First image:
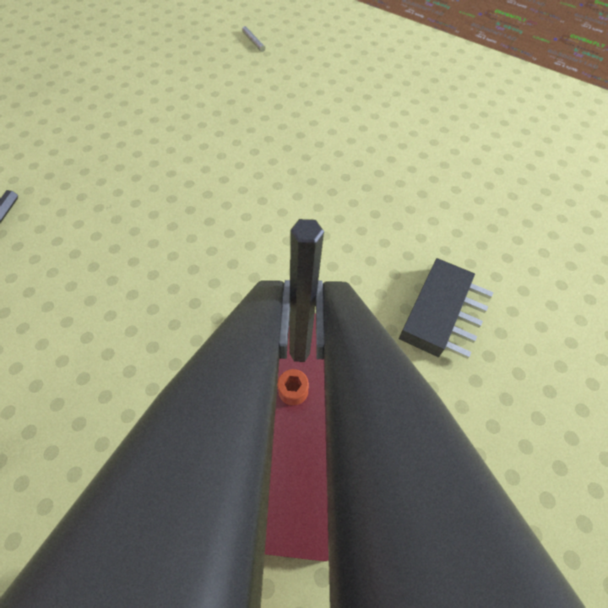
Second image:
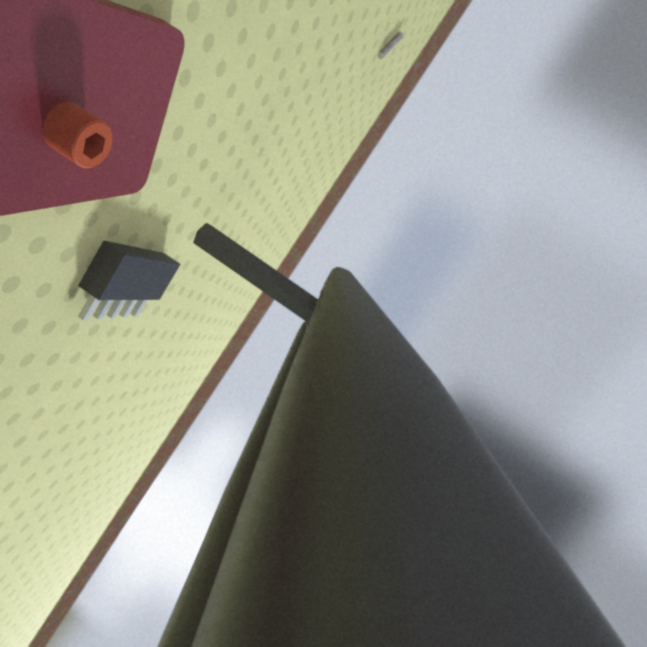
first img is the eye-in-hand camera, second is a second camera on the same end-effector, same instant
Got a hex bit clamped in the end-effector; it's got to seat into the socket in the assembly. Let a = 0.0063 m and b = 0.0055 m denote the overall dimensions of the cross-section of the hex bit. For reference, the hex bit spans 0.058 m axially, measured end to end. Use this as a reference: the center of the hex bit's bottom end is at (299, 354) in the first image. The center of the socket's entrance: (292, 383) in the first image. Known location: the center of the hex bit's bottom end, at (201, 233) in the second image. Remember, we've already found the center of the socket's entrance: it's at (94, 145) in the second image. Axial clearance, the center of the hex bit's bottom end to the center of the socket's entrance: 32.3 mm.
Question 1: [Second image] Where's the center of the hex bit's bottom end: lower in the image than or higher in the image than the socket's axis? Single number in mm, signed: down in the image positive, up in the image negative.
3.3
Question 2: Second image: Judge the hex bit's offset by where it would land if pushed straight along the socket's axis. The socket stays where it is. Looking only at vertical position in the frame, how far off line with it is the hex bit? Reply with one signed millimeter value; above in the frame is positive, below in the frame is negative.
-3.3 mm
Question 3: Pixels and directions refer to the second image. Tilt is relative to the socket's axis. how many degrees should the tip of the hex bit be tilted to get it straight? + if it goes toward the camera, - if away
-2°
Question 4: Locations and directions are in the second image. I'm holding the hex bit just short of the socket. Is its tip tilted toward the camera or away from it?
Toward the camera.
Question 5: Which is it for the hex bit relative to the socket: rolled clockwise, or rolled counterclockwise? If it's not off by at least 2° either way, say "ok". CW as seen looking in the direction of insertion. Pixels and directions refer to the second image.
counterclockwise
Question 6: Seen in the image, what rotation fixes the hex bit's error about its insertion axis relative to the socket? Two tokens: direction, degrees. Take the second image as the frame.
clockwise 5
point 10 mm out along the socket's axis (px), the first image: (292, 374)
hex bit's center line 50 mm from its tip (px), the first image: (305, 254)
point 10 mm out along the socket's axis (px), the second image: (129, 168)
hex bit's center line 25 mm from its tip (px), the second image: (292, 296)
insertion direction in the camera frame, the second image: [-0.83, -0.55, 0.08]
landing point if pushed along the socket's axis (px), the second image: (87, 158)
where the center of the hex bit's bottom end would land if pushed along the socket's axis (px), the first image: (300, 388)
